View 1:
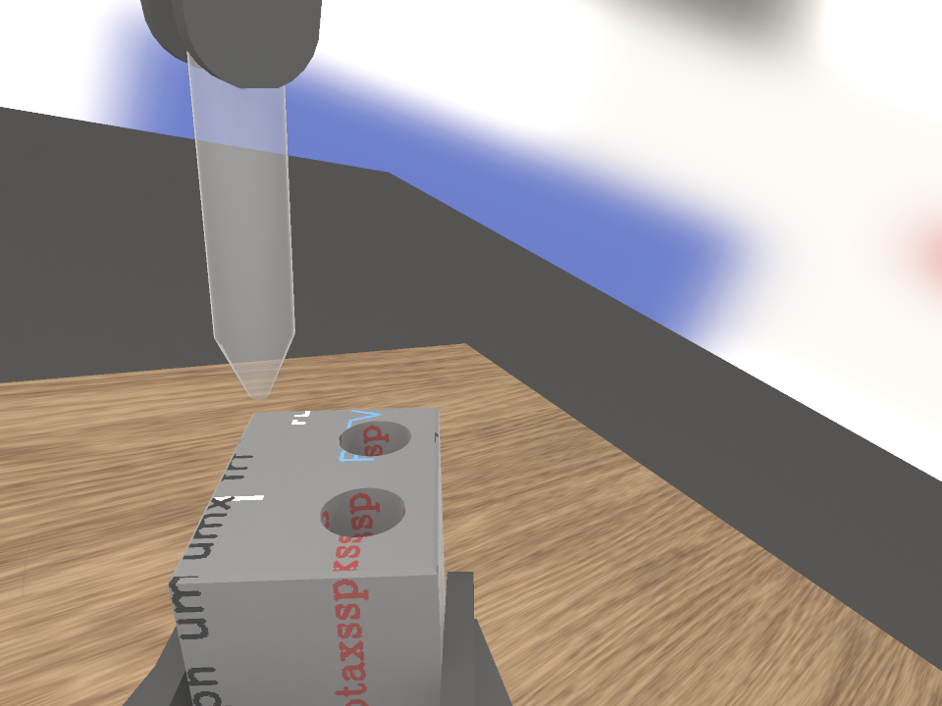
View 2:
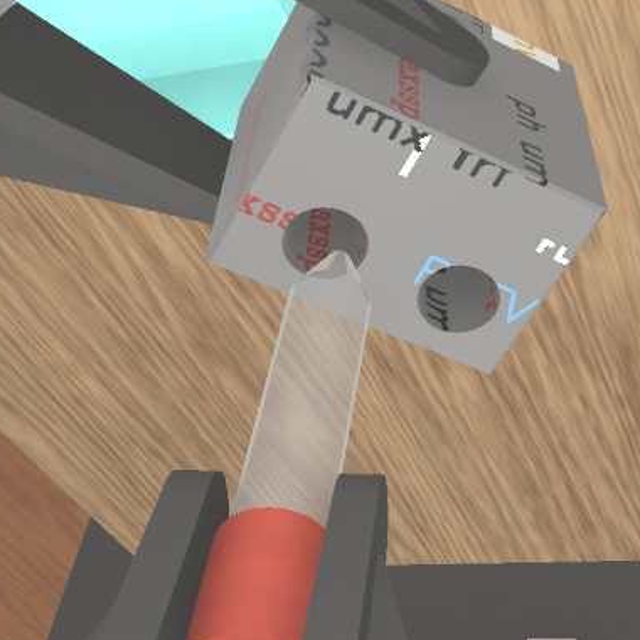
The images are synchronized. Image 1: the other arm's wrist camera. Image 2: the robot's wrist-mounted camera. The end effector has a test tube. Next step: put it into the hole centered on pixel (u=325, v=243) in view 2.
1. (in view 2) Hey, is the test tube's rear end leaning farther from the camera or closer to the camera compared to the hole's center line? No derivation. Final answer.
farther
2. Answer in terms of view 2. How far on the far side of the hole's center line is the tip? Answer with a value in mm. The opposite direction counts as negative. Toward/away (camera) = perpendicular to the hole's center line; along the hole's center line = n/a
-11.0
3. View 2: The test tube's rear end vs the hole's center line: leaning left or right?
left
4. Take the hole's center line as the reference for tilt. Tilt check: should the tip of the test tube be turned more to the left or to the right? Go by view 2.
left
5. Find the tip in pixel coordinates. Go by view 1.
[259, 394]
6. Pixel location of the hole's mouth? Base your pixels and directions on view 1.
[363, 511]
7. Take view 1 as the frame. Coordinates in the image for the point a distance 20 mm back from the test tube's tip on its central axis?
[248, 233]
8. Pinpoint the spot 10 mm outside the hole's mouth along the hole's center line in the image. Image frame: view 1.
[357, 445]
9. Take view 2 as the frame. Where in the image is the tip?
[339, 258]
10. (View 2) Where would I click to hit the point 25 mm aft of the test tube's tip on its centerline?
[305, 411]
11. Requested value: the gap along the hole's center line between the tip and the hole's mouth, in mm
18.7
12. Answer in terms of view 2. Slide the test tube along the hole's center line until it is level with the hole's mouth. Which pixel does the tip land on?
[346, 173]
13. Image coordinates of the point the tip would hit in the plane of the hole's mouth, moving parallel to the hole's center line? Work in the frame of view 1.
[276, 524]
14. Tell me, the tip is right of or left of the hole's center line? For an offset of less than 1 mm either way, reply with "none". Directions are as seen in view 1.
left
